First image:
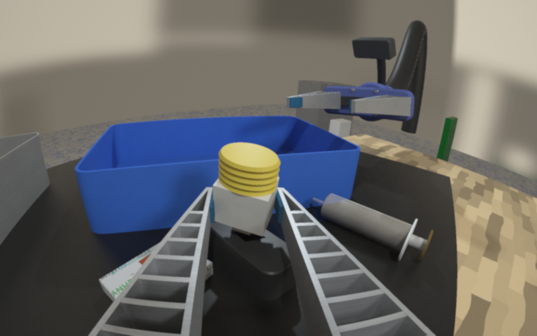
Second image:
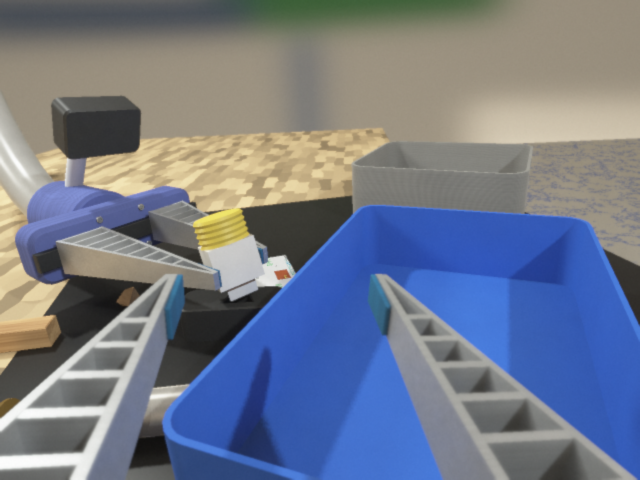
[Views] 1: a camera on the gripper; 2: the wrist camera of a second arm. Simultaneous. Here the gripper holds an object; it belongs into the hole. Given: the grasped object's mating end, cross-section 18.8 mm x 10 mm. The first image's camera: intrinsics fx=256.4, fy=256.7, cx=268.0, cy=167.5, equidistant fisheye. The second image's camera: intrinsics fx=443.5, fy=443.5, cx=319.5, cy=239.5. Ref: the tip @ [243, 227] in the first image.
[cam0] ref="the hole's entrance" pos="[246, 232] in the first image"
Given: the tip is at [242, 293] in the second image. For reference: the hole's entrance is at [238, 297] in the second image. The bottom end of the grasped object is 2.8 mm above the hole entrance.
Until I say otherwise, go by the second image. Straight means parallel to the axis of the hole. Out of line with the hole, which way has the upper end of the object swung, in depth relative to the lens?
Away from the lens
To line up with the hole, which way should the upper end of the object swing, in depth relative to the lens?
Toward the lens
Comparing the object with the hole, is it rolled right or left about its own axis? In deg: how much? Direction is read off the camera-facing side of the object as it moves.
right, 31°
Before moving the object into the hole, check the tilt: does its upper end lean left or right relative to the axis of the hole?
left
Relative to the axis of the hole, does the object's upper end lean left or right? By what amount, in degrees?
left, 9°
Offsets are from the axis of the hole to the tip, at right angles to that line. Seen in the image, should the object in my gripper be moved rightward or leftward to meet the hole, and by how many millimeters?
Leftward, 2.7 mm
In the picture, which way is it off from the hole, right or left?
right
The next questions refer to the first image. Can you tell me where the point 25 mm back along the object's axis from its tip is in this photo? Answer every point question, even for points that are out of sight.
[246, 196]
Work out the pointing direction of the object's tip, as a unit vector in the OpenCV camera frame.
[-0.11, 0.82, 0.56]
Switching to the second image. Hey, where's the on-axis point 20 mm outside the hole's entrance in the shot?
[234, 269]
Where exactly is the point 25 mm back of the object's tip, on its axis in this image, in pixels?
[230, 257]
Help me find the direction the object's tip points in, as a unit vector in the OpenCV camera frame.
[0.24, 0.93, 0.26]
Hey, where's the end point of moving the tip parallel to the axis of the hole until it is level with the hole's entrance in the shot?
[242, 297]
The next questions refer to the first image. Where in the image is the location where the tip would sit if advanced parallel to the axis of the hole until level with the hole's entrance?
[243, 230]
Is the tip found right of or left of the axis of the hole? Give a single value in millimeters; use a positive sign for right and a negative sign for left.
-1.8
